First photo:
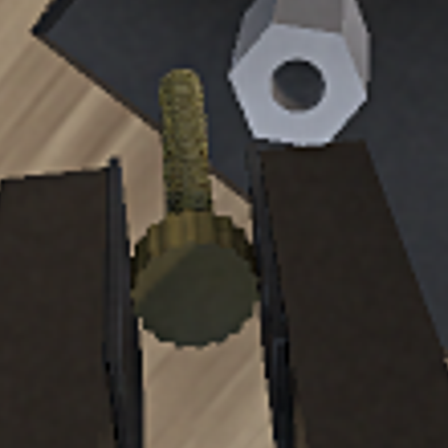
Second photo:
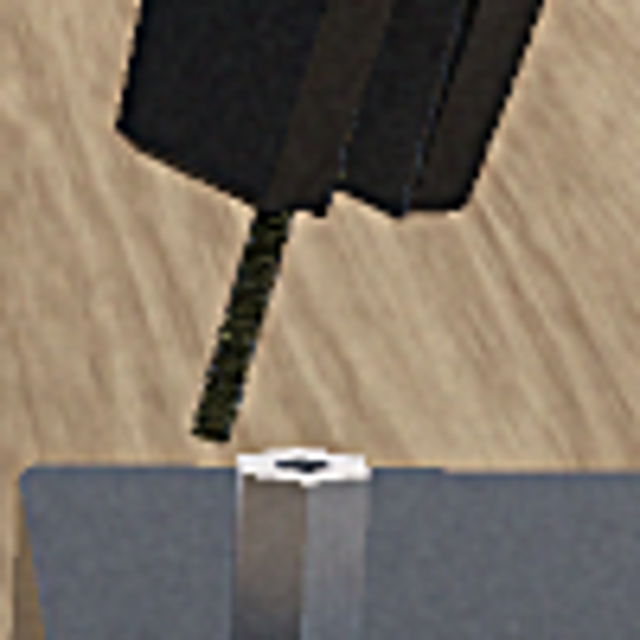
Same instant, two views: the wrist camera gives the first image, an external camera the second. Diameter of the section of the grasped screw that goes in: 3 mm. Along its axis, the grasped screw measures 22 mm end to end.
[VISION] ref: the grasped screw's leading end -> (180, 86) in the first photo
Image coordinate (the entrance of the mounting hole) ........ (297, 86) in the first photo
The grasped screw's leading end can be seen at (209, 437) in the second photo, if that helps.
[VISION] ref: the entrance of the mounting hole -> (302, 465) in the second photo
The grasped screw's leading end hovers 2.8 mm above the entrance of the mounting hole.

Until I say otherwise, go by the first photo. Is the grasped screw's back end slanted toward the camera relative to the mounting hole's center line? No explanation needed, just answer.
no
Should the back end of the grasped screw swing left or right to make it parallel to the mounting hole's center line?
left
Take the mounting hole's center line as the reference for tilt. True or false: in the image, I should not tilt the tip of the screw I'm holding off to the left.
True
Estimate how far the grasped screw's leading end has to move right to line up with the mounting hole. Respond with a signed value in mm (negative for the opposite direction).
7.9
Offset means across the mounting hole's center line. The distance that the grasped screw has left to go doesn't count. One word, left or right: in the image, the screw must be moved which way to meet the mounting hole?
right
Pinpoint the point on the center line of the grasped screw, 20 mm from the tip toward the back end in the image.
(193, 268)
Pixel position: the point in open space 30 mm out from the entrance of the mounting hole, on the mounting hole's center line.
(268, 296)
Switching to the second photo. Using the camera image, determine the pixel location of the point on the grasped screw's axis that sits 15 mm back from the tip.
(271, 223)
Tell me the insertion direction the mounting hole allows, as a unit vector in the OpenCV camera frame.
[-0.05, 1.00, 0.04]
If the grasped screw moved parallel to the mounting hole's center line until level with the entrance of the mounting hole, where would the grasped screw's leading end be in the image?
(207, 479)
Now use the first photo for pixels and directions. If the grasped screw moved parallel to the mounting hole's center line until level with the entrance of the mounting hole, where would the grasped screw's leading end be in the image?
(185, 72)
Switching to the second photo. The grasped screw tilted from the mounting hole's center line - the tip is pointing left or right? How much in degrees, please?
left, 13°
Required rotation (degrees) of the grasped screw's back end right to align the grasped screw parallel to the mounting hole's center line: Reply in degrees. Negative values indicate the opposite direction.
-13
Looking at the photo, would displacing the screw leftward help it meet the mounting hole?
No
